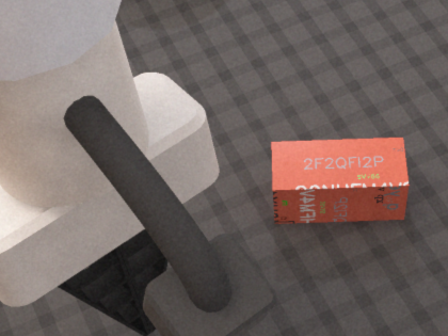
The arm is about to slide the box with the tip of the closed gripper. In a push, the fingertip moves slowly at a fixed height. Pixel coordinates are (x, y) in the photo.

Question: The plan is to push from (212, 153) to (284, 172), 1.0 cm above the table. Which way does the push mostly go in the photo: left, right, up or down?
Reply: right

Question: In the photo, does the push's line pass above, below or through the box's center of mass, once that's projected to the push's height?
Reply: Through it

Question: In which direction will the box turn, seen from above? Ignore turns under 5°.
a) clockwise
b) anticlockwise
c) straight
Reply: c
